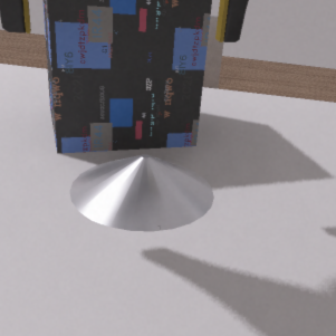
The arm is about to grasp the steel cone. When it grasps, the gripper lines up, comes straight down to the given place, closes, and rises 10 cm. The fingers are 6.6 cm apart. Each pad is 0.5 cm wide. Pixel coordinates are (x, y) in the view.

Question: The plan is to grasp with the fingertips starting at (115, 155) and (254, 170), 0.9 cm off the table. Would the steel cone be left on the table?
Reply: Yes.
